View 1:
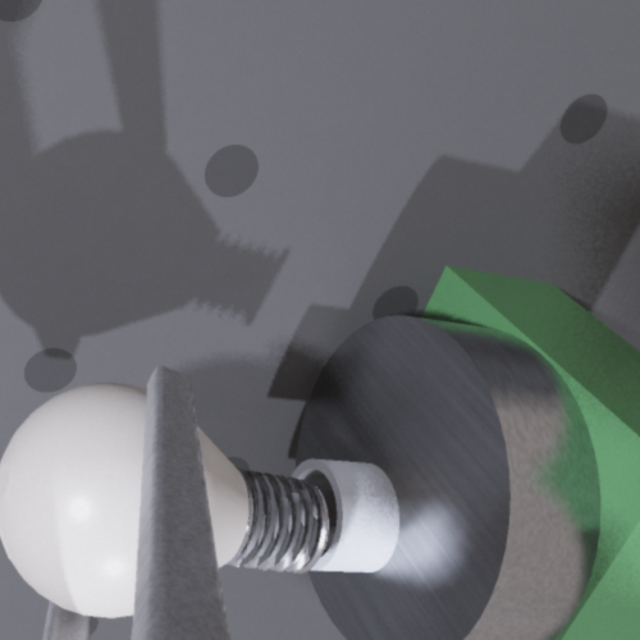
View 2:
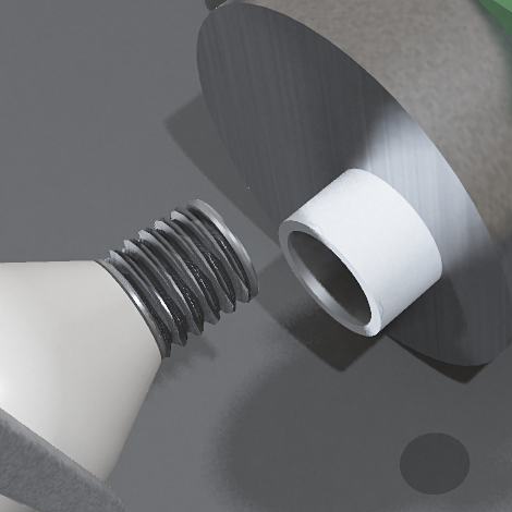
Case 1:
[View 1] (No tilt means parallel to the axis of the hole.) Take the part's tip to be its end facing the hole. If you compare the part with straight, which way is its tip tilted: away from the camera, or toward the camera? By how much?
Away from the camera, 4 degrees
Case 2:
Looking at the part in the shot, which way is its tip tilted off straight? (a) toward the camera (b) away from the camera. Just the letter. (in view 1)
b
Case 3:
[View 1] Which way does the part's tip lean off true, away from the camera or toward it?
Away
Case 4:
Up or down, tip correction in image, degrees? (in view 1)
Up 5°
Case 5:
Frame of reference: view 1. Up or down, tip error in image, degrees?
Down 5°
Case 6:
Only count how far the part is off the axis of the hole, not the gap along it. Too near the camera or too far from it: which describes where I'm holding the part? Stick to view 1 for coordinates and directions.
Too near the camera.
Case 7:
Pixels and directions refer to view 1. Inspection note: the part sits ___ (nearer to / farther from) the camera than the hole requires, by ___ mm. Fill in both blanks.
Nearer to, 14.4 mm
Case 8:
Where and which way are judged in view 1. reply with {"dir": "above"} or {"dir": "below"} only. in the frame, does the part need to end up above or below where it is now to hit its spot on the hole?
{"dir": "above"}
